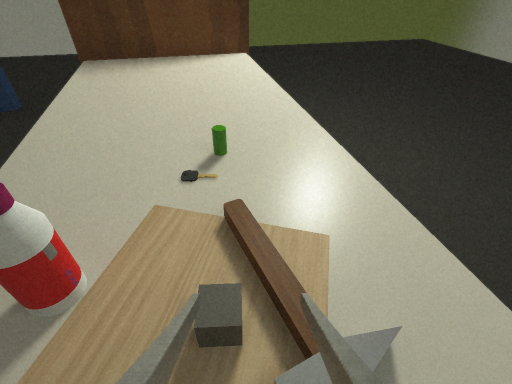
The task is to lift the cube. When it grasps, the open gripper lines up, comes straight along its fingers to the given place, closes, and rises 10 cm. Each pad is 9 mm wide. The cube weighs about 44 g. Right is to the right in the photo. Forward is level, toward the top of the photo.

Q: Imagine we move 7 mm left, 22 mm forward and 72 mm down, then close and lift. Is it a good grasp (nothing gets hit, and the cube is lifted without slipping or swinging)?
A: No

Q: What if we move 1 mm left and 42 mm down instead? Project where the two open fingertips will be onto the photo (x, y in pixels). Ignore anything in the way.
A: (206, 330) and (292, 330)

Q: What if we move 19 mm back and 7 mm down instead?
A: (196, 336) and (303, 336)
